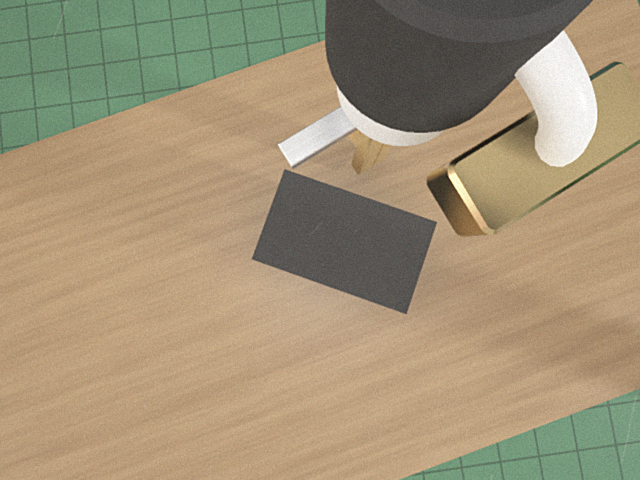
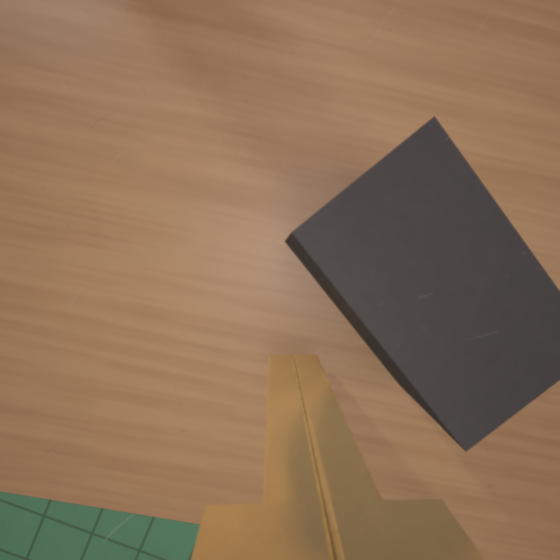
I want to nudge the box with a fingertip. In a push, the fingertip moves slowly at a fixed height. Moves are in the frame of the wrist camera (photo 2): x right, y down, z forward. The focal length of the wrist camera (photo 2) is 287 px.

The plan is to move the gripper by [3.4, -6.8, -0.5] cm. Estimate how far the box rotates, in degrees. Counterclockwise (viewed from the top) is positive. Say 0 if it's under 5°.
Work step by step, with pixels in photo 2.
The push goes from [293, 363] to [363, 226].
In photo 2, it goes mostly up.
The center of mass is at [411, 284]. Projected to the push's height, it's at [393, 280].
The push's line passes left of the center of mass.
Pushing up, left of the center of mass, turns it clockwise.
Answer: -39

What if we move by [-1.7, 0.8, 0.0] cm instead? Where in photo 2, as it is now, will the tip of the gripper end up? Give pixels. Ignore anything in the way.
[258, 379]

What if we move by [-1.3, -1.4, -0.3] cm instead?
[267, 337]
